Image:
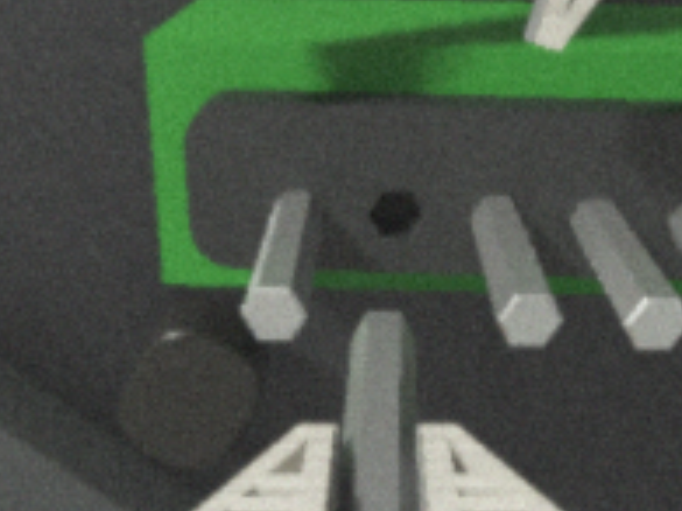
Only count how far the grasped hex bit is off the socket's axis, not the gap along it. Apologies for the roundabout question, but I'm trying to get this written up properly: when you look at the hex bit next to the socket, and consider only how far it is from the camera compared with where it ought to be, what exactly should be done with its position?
Move it closer to the camera

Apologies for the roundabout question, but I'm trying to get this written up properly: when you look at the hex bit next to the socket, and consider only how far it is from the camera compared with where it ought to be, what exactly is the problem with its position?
It's too far from the camera

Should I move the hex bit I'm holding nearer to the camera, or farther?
I should move it nearer.

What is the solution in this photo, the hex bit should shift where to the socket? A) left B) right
B
